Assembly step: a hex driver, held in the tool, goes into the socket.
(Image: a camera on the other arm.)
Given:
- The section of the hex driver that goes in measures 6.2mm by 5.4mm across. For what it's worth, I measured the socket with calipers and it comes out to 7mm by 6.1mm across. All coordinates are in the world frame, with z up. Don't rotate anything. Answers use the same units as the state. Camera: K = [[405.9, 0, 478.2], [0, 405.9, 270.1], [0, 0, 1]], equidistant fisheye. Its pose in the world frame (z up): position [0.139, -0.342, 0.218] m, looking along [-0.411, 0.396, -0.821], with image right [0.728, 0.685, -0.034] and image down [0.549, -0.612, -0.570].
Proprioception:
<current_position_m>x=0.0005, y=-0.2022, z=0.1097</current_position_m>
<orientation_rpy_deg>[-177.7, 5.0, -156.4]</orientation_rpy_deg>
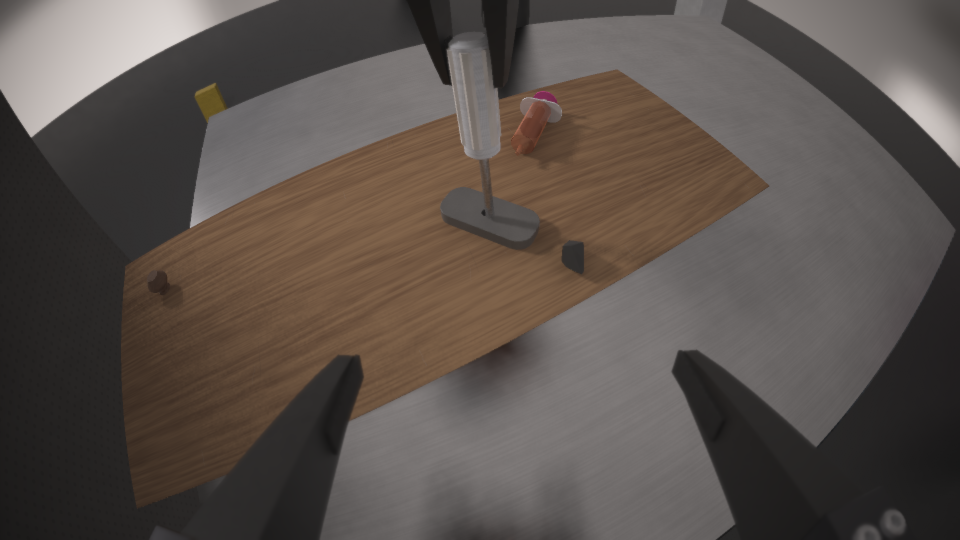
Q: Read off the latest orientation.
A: [-177.7, 5.0, -156.4]
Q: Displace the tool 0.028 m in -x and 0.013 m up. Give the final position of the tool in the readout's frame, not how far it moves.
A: x=-0.0275, y=-0.2022, z=0.1227
